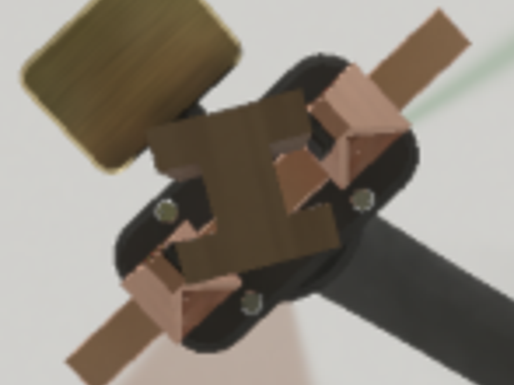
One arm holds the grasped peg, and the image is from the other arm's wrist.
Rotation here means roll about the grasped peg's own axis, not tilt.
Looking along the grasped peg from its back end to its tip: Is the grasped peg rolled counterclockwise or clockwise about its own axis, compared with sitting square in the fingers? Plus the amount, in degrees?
counterclockwise, 28°
